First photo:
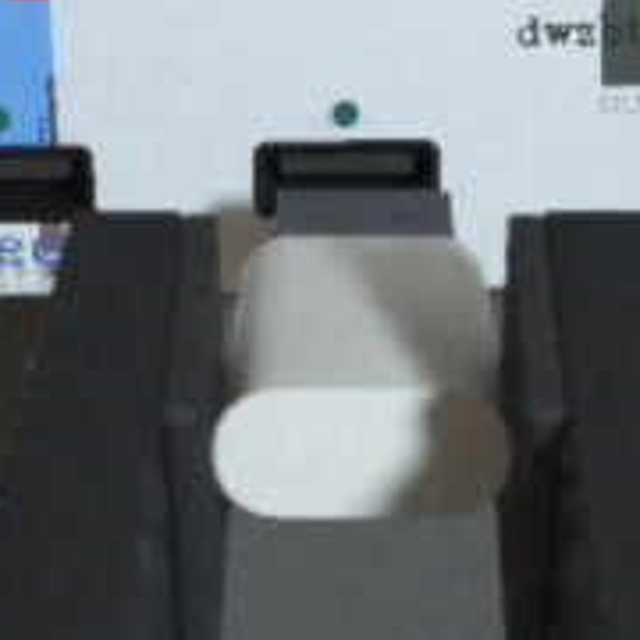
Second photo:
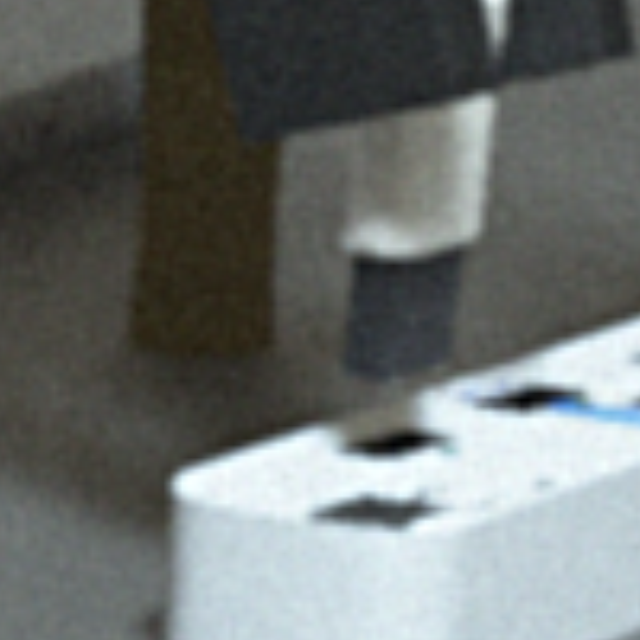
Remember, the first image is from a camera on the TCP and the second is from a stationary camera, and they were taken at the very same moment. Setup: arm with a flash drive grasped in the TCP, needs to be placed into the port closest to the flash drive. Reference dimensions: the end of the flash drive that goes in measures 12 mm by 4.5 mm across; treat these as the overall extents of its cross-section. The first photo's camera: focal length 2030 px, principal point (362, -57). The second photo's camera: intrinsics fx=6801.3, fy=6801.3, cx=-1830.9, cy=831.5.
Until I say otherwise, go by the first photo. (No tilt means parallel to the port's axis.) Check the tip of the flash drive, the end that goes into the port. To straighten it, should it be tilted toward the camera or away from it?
Toward the camera
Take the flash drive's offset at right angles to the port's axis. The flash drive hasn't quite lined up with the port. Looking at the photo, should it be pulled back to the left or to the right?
It should be pulled back to the left.
